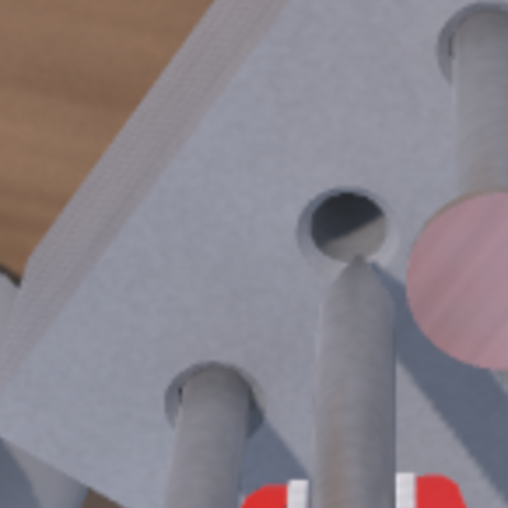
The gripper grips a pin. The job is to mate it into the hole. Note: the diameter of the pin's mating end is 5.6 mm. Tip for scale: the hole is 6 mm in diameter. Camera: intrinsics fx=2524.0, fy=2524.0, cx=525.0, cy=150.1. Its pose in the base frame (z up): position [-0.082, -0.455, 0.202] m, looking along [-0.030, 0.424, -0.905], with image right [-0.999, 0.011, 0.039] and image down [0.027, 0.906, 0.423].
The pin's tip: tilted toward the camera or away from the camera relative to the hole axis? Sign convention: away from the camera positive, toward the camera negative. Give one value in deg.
0
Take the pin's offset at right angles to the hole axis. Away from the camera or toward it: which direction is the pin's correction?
Toward the camera.
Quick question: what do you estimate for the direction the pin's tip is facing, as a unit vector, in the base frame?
[0.01, 0.00, -1.00]
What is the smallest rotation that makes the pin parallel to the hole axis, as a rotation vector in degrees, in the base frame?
[0, 1, 0]
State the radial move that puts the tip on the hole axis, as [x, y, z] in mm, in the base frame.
[0.7, -1.5, 0.0]
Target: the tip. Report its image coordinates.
(358,258)
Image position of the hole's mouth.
(348,233)
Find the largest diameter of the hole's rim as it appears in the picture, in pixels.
78 px
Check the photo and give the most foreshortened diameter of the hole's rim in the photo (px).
69 px
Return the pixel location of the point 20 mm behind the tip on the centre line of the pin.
(354,391)
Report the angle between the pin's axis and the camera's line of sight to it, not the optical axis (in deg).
28°
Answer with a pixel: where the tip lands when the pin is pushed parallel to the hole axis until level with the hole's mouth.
(358,251)
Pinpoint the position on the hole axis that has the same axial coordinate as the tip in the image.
(348,240)
